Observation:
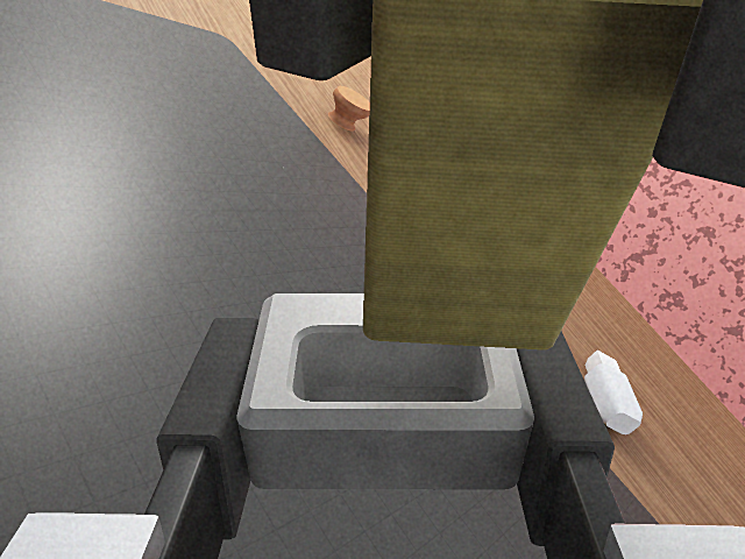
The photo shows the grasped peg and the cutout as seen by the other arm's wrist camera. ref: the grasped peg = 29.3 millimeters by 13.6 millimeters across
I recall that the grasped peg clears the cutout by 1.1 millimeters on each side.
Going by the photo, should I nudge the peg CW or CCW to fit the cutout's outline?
Nudge it 2° CCW.
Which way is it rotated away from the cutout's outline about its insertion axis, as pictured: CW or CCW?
CW
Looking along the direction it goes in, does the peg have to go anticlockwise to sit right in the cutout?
Yes
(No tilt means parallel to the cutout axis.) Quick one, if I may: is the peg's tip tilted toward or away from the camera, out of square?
Away
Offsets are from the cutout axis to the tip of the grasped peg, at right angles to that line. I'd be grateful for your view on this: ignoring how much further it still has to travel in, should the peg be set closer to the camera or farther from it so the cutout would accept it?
closer
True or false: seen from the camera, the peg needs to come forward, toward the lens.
True
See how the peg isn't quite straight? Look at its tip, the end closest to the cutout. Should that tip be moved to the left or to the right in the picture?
Right
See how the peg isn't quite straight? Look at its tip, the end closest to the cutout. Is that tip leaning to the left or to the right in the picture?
Left
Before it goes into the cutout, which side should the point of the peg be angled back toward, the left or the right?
It should be angled back toward the right.
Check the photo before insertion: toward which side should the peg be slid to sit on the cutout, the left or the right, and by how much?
The left, 10.2 mm
